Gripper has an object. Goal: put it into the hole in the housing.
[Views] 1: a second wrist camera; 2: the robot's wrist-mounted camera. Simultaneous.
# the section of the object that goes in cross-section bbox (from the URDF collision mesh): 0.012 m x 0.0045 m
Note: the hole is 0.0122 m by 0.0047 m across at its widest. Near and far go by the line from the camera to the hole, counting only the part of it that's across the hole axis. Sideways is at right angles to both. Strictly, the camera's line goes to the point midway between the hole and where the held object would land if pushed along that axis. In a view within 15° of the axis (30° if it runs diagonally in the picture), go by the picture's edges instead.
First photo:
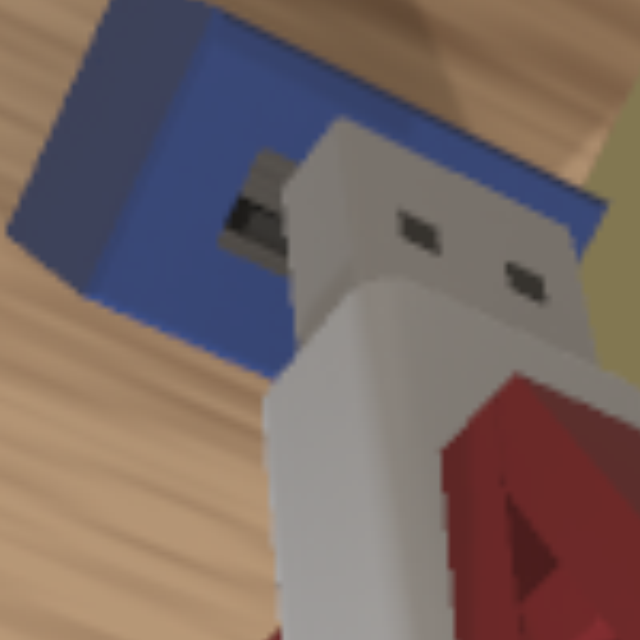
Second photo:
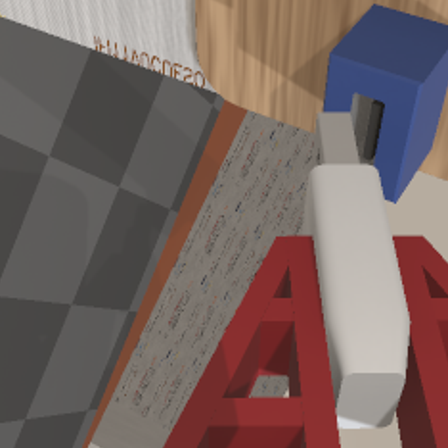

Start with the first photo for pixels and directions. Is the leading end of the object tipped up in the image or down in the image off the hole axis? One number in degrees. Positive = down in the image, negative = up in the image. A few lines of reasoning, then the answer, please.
Leading end at (426, 208)
10 mm back along its center line: (451, 366)
If it were straight, that would be at (523, 252)
The difference has a component of 134.4 px down in the image
At about 26.06 px/mm, that's 134.4 / 26.06 = 5.2 mm
Its rear end leans asin(5.2 / 10) = 31° that way, so its leading end points up in the image
Answer: -31
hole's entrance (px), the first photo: (355, 250)
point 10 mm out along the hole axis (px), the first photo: (440, 296)
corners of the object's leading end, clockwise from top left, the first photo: (338, 112), (572, 226), (508, 297), (278, 189)
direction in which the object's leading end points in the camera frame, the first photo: [-0.01, -0.76, 0.65]
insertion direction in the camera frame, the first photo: [-0.26, -0.35, 0.90]
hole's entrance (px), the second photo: (363, 134)
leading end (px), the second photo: (329, 147)
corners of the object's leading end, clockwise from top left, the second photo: (317, 110), (350, 110), (340, 180), (309, 180)
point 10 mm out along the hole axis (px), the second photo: (332, 173)
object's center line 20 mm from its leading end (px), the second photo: (344, 249)
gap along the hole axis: 5.1 mm
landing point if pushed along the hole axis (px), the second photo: (344, 127)
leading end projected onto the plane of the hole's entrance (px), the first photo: (383, 188)
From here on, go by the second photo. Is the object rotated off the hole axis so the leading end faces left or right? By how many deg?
28° left
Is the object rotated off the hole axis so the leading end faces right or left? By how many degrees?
28° left
